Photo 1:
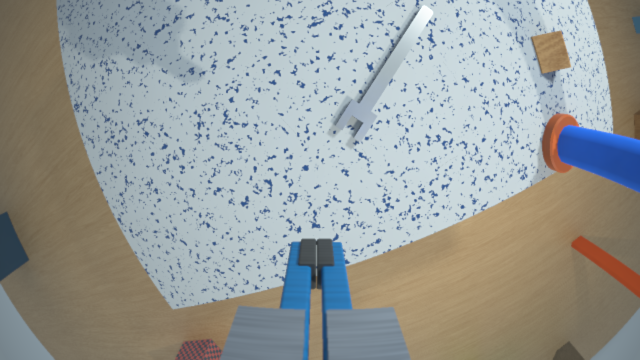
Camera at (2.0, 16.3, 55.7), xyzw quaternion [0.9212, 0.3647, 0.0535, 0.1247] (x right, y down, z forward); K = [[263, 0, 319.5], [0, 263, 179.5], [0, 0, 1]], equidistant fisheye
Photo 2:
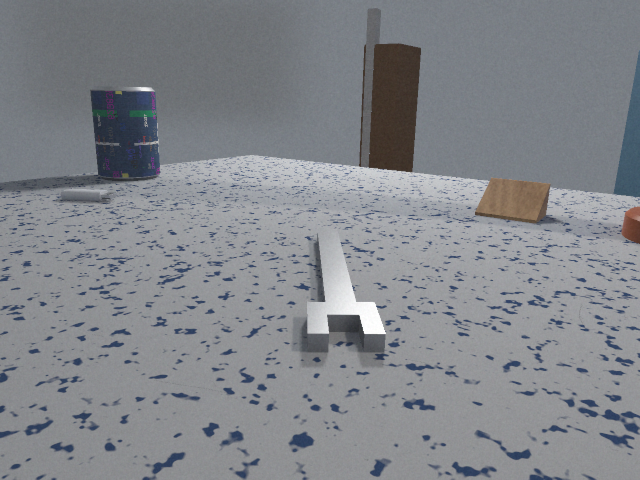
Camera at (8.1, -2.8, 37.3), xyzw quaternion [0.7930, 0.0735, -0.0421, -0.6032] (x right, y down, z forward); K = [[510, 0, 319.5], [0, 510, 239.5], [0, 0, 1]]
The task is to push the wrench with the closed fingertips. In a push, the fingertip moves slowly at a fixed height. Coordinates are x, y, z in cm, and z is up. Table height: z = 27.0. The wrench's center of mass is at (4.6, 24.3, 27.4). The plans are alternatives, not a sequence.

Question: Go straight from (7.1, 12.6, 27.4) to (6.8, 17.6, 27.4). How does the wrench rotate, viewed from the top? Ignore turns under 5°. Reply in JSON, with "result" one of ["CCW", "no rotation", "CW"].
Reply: {"result": "no rotation"}

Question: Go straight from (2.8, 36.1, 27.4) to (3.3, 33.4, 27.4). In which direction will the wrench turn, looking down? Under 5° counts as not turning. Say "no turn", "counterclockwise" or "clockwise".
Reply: no turn

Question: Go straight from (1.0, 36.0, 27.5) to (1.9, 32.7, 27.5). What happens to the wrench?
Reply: It slides along with almost no turn.
